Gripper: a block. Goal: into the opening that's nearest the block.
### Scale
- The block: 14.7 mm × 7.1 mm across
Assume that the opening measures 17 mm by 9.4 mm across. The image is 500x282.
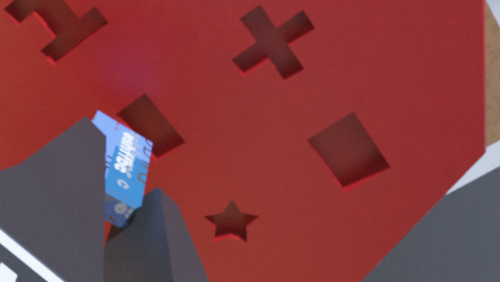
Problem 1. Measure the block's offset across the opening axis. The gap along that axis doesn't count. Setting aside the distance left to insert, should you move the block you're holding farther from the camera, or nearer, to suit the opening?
Farther

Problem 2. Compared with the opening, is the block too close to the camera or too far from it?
Too close

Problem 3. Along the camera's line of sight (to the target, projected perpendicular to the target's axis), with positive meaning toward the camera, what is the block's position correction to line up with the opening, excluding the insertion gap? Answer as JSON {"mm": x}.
{"mm": -2.6}

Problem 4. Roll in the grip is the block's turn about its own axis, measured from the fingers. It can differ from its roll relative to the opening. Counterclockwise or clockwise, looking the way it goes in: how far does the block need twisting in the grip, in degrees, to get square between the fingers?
clockwise, 16 degrees

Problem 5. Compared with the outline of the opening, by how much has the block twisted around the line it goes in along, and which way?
Anticlockwise, 20°.

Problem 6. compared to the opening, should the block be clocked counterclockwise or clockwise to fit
clockwise

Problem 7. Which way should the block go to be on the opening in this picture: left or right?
right

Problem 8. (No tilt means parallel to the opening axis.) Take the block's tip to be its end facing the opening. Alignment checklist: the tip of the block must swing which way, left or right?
left

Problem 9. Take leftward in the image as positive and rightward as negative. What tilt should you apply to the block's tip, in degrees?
4°
